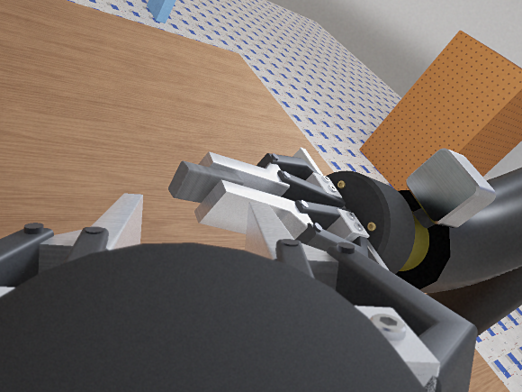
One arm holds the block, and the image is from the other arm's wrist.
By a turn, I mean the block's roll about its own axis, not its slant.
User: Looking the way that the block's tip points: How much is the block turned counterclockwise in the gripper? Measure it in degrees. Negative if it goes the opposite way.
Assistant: -15
